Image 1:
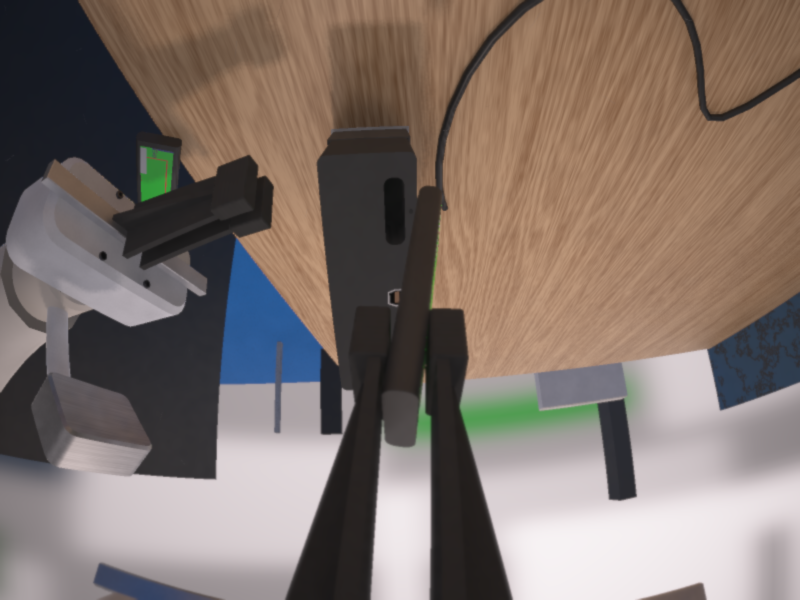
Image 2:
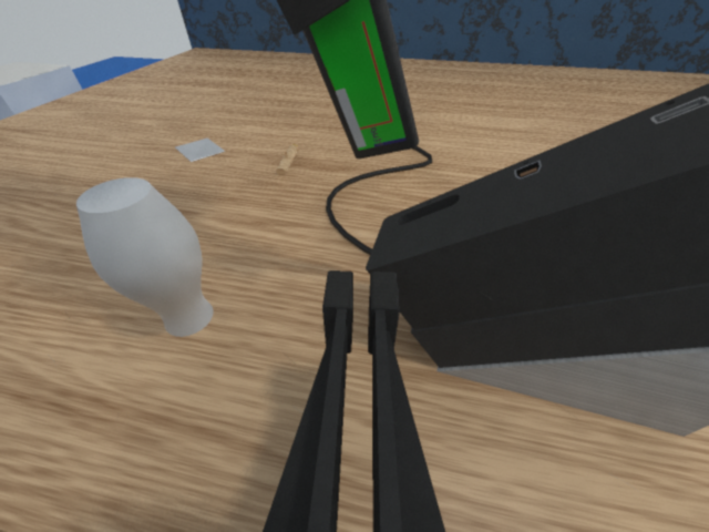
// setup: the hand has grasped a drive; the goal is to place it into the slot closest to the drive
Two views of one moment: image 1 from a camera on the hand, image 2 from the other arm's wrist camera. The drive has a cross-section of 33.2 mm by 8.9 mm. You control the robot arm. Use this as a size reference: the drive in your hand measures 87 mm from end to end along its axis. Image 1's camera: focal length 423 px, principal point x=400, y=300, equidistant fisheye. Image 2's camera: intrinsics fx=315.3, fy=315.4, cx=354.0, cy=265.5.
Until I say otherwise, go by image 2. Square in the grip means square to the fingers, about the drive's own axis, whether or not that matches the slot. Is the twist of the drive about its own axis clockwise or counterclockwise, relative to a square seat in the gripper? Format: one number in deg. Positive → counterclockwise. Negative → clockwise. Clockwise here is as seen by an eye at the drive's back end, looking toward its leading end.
0
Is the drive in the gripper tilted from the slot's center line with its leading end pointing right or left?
left
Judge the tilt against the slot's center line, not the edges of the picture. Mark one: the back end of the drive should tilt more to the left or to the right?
left
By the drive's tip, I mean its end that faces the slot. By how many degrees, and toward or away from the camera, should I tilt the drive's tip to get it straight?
17 degrees, toward the camera.
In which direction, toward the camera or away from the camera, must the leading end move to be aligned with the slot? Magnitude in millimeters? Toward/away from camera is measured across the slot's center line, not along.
toward, 14.2 mm
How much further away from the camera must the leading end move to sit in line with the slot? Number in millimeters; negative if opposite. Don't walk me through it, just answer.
-14.2
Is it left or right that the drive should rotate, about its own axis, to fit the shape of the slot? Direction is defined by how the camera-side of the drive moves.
right
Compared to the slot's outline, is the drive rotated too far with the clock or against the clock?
with
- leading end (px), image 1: x=428, y=221
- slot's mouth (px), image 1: x=394, y=212
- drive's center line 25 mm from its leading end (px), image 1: x=423, y=263
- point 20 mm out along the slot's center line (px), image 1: x=396, y=226
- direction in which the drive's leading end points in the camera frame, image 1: [0.13, -0.73, 0.67]
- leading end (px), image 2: x=386, y=149
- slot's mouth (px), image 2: x=426, y=210
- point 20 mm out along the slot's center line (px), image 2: x=407, y=178
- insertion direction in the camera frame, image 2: [0.56, 0.69, 0.45]
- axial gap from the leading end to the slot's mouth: 33.9 mm
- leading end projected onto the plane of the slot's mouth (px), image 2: x=418, y=202
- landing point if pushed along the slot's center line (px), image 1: x=420, y=197
